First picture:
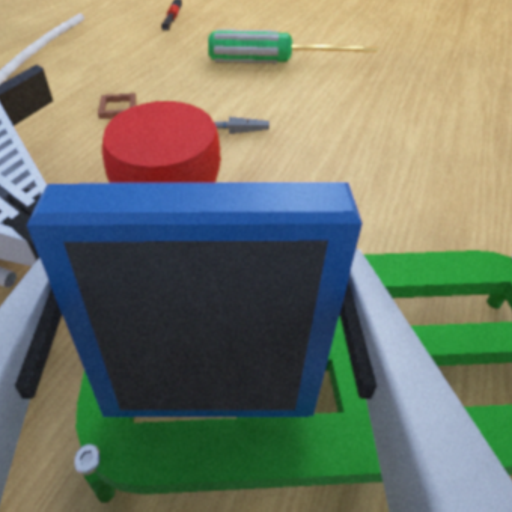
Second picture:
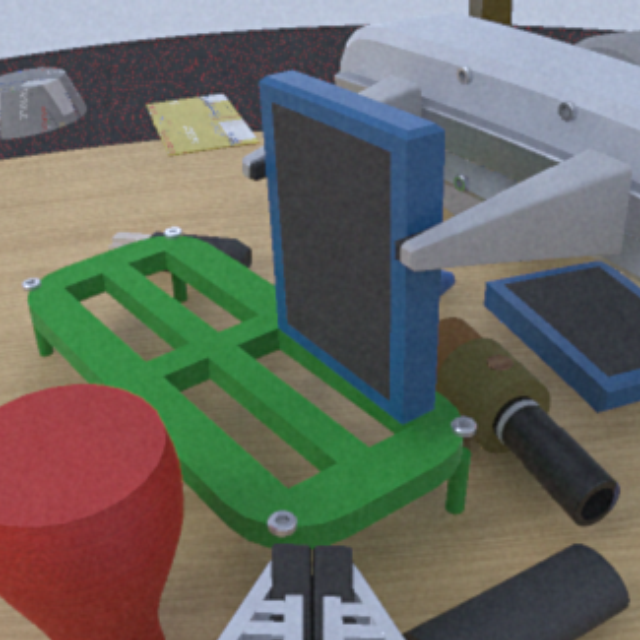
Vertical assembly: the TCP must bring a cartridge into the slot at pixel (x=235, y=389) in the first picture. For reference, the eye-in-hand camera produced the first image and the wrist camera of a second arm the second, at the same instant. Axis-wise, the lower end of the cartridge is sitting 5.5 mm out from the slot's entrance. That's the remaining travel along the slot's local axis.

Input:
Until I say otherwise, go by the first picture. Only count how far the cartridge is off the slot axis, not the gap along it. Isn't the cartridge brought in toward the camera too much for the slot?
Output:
Yes
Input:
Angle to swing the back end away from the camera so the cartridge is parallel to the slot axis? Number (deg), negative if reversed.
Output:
-1.6
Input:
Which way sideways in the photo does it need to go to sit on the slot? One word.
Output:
right
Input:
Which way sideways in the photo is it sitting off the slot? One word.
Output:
left
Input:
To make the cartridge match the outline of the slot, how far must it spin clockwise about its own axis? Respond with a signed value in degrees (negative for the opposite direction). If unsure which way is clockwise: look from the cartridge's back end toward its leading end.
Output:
-2.4
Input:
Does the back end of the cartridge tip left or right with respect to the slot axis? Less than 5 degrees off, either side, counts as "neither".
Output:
neither
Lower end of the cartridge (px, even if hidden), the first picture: (208,399)
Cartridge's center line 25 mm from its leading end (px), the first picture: (205,345)
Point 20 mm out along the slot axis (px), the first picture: (236,351)
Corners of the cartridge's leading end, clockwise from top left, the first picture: (116,385), (302,385), (306,413), (110,413)
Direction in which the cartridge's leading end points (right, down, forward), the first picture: [0.01, 0.80, 0.60]
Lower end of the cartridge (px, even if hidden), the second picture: (351,369)
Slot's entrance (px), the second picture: (319,381)
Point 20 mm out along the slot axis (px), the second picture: (318,312)
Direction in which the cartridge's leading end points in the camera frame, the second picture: [0.05, 0.73, 0.68]
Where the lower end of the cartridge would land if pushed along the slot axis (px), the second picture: (351,388)
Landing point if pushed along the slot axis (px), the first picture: (209,408)
